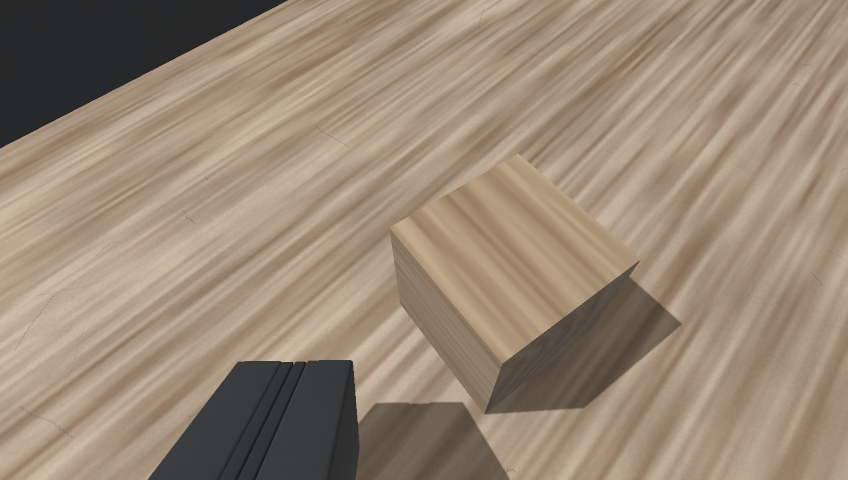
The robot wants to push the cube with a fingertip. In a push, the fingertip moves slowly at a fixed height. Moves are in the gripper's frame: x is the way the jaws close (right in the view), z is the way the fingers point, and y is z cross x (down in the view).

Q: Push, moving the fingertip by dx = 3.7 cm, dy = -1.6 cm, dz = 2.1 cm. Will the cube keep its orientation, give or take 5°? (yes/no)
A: yes

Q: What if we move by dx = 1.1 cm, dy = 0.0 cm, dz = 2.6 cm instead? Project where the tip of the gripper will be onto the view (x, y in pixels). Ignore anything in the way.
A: (366, 344)

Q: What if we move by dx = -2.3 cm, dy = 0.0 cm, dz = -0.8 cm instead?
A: (176, 435)

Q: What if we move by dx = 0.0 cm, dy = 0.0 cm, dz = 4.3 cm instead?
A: (336, 315)
